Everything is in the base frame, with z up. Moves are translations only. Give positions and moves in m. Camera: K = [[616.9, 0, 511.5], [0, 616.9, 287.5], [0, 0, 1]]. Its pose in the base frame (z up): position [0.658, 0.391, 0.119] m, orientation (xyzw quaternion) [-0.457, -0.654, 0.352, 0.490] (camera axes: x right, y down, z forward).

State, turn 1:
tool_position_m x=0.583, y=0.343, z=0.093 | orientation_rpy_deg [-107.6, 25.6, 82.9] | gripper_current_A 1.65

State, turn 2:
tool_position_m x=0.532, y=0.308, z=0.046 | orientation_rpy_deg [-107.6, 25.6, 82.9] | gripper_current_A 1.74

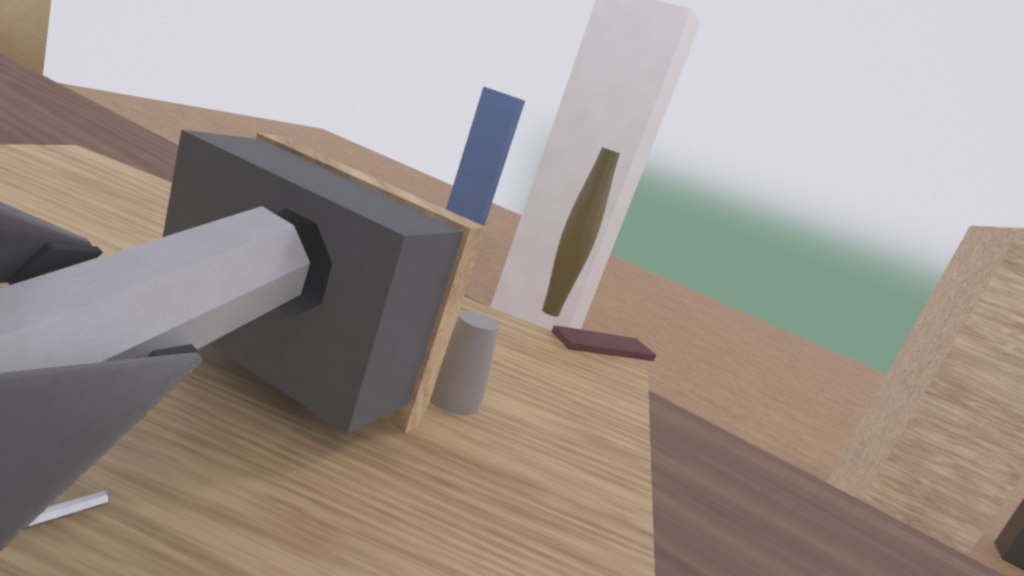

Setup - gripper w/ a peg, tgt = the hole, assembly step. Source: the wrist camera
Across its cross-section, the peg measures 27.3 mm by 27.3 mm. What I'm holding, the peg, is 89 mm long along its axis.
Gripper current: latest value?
1.74 A
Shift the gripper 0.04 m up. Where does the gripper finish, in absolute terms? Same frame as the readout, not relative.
x=0.532, y=0.308, z=0.086
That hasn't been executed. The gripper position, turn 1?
x=0.583, y=0.343, z=0.093
